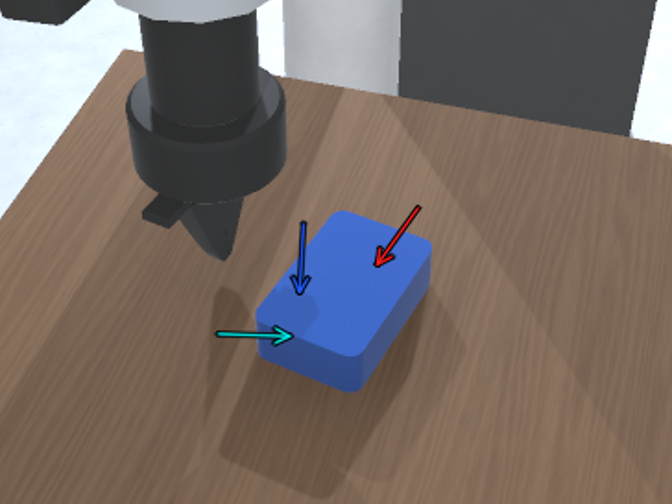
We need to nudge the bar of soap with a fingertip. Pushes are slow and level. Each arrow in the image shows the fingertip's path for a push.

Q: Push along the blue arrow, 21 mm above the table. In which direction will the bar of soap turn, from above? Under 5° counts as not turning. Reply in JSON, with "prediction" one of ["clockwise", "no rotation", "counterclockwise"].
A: {"prediction": "counterclockwise"}
